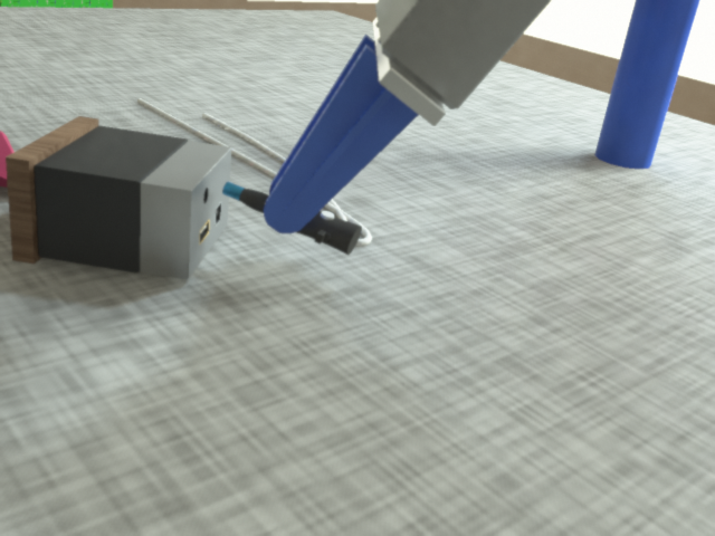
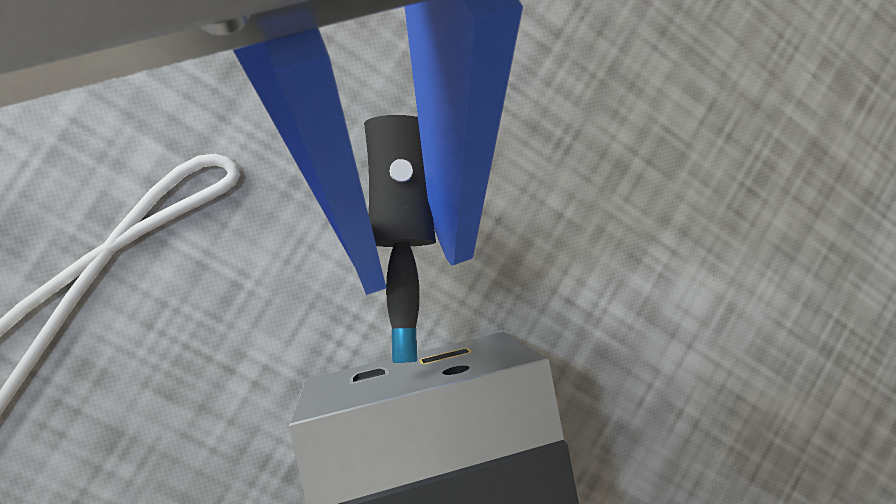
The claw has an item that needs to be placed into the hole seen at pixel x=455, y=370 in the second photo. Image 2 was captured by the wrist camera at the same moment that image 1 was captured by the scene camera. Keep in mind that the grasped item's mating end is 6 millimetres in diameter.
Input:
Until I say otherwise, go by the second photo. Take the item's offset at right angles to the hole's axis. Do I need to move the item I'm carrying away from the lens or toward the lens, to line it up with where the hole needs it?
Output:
I need to move it away from the lens.

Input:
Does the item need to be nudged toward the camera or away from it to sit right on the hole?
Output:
Away from it

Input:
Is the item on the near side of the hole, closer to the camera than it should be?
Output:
Yes

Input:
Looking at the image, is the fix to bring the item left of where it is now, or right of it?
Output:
The fix is to bring it right.

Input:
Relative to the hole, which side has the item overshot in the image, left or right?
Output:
Left

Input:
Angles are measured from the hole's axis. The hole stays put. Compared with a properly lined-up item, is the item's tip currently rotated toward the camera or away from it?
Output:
The tip is rotated 10° toward the camera.

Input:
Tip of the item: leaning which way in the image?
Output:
Left

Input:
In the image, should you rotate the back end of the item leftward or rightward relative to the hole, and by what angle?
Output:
Leftward, 10°
